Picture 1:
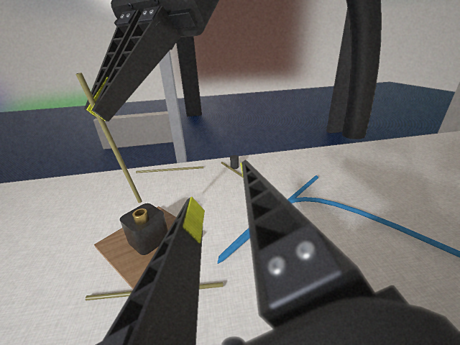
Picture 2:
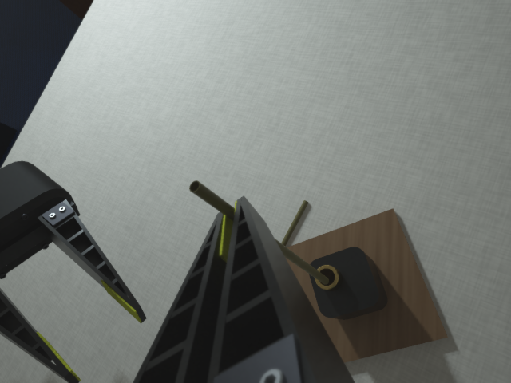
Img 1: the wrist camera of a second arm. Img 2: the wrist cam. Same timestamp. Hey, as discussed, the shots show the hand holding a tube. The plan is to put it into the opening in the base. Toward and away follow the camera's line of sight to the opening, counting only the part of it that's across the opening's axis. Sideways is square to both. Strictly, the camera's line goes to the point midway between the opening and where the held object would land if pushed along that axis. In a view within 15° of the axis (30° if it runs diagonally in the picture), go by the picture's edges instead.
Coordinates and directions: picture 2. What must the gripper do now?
Swing the tube's back end 5° toward the bottom of the picture and 6° to the near side, pivoting on its leading end. Shift the tube 2.5 mm toward the top of the picture and 4.4 mm to the far side. Then push it straight in.
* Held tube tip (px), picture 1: (140, 201)
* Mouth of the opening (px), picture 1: (139, 212)
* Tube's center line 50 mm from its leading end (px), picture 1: (122, 165)
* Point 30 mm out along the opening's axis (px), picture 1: (133, 191)
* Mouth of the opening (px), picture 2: (326, 277)
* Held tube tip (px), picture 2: (325, 281)
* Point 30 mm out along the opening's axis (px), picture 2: (312, 270)
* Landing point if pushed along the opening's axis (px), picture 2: (330, 283)
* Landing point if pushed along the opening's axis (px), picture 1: (142, 210)
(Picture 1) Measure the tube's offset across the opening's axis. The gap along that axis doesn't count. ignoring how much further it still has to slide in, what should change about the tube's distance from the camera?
make it closer
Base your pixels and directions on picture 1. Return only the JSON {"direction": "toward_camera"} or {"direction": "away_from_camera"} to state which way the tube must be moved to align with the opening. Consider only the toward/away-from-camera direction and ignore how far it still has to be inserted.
{"direction": "toward_camera"}
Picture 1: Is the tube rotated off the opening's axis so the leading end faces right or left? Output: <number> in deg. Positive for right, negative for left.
7
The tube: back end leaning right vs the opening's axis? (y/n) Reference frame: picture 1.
No
